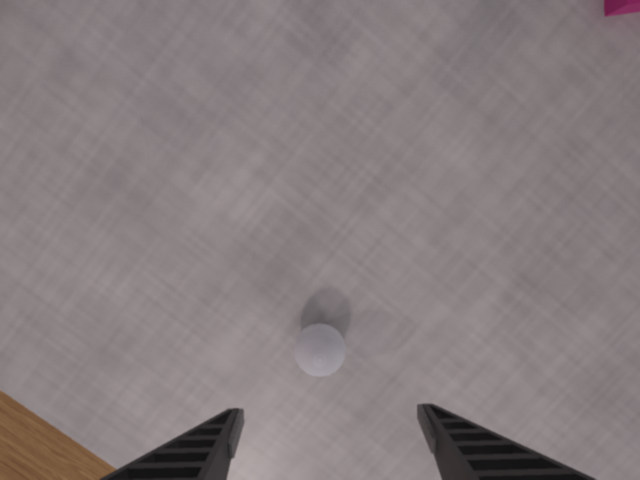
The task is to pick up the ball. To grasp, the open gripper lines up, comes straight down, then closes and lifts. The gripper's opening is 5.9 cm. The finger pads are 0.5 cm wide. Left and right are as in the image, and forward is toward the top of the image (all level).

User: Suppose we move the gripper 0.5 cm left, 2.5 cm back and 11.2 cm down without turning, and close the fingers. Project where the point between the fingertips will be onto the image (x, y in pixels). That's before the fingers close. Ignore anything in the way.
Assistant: (316, 348)

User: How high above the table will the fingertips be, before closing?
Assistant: 1.8 cm

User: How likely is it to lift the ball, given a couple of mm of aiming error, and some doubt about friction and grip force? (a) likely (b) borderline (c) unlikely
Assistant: a
